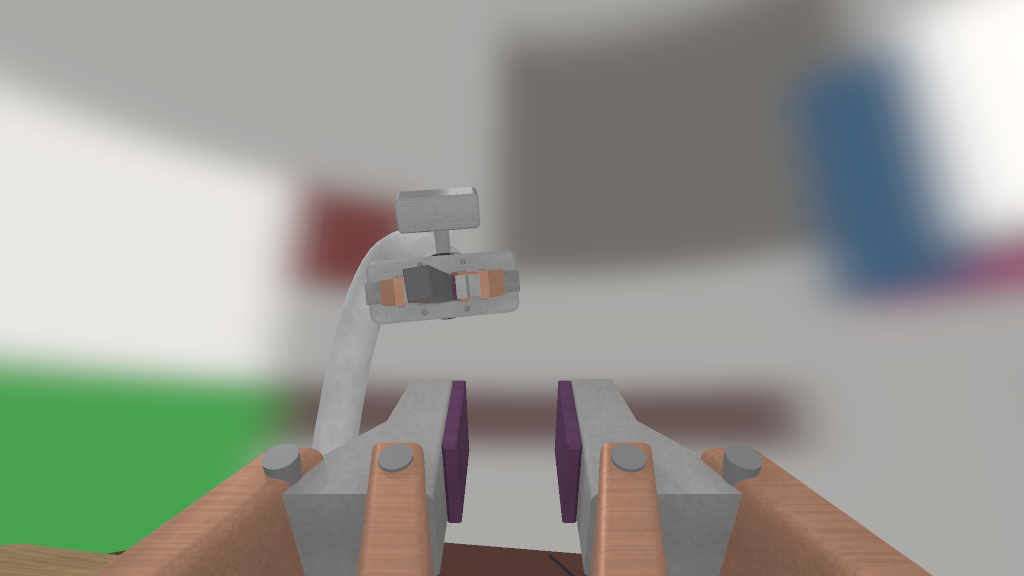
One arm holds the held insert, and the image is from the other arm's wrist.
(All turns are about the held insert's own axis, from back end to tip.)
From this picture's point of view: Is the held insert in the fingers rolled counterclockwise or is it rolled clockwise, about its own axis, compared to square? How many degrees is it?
4.6° counterclockwise
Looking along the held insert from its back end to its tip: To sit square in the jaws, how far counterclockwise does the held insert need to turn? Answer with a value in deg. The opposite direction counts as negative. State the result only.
+4.6
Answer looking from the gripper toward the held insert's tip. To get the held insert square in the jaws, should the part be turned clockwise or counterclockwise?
counterclockwise
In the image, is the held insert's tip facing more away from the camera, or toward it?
toward
